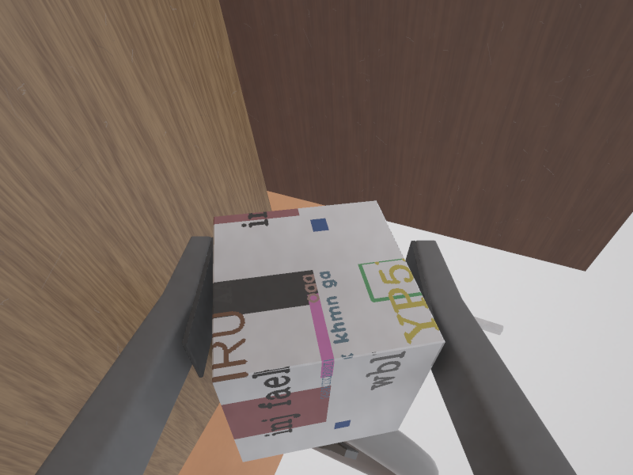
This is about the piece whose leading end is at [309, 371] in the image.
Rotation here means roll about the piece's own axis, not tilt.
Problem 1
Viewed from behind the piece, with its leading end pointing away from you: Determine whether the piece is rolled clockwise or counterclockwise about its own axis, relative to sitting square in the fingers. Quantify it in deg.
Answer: 11° counterclockwise
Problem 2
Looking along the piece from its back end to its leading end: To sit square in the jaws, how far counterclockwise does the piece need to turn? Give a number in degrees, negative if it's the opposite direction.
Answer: -11
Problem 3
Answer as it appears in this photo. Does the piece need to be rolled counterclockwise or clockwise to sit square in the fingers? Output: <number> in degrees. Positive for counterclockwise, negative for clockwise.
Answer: -11
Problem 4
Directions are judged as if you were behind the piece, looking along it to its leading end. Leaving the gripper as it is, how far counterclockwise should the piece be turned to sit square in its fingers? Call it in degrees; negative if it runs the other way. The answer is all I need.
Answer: -11
